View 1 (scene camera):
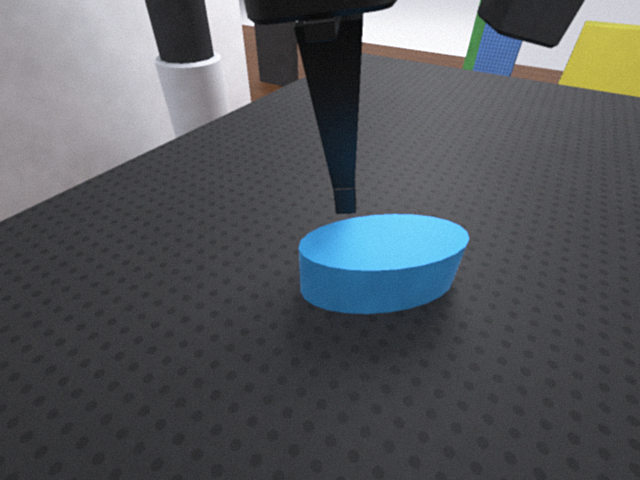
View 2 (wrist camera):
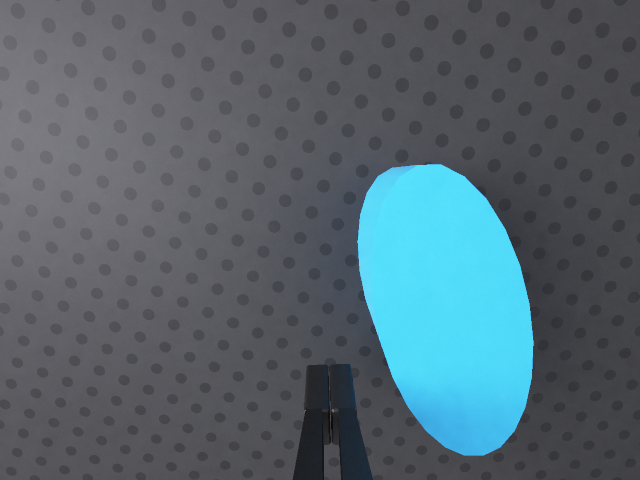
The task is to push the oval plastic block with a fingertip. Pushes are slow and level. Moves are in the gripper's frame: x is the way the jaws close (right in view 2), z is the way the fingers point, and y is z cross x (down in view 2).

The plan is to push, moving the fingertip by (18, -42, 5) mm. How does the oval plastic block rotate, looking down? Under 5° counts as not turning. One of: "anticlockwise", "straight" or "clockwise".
clockwise

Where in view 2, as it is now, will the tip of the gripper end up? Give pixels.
(386, 247)

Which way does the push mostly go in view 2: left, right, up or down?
up

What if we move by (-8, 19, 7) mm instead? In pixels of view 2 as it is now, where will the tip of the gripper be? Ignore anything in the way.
(308, 409)

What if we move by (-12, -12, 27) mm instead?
(295, 304)
